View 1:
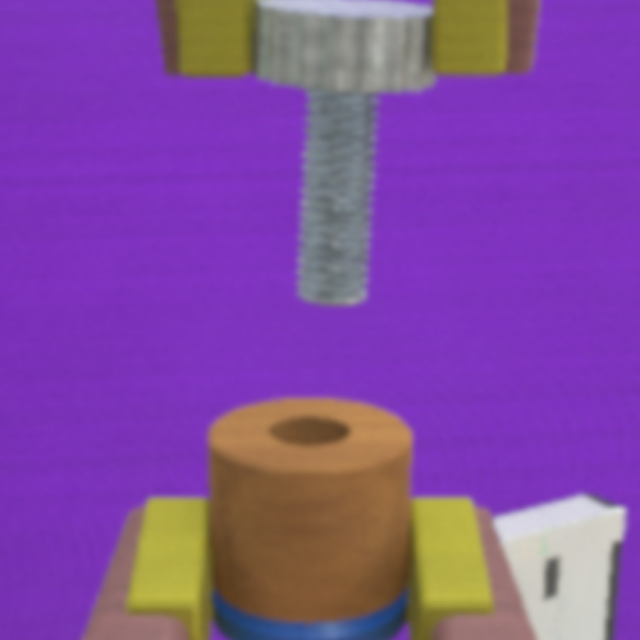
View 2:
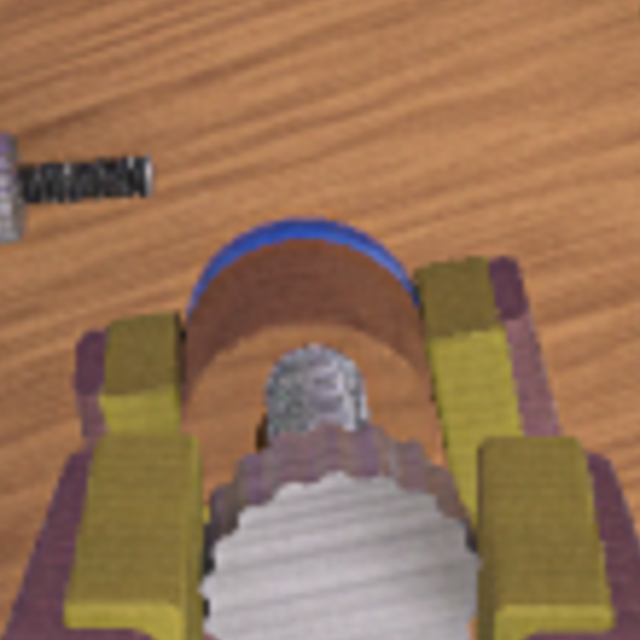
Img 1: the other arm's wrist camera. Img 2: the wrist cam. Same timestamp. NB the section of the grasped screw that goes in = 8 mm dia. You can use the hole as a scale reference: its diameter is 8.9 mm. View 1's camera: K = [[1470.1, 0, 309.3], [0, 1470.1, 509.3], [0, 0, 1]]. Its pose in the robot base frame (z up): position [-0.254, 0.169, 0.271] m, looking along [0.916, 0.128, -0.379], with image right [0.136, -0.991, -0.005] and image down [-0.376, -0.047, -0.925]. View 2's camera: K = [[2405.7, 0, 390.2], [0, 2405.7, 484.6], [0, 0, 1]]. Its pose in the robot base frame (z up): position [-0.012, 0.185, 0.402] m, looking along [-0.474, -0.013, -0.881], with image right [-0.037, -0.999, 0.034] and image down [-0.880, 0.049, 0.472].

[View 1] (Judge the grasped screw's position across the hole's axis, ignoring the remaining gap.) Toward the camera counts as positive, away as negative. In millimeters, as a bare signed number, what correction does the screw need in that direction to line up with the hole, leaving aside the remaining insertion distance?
10.9

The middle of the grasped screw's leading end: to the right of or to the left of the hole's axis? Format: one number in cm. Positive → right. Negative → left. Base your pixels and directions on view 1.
0.23

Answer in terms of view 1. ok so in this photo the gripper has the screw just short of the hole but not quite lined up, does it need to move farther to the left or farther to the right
farther to the left

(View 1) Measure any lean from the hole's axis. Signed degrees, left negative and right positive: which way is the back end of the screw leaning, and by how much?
+3°

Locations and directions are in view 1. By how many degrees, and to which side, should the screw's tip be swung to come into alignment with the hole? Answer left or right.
3 degrees, right
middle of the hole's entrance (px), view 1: (309, 430)
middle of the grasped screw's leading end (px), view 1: (331, 296)
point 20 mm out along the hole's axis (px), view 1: (309, 247)
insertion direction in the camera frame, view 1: [0.00, 0.91, 0.41]
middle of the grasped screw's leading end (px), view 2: (313, 388)
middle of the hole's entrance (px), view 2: (307, 440)
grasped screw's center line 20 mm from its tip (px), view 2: (332, 516)
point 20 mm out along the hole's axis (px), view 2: (311, 563)
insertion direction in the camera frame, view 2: [-0.04, -0.50, 0.87]
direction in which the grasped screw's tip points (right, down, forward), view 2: [-0.09, -0.49, 0.86]
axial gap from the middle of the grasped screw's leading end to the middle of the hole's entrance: 1.18 cm
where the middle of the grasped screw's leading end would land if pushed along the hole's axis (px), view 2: (311, 322)
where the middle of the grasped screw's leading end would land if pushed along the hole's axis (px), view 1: (330, 397)
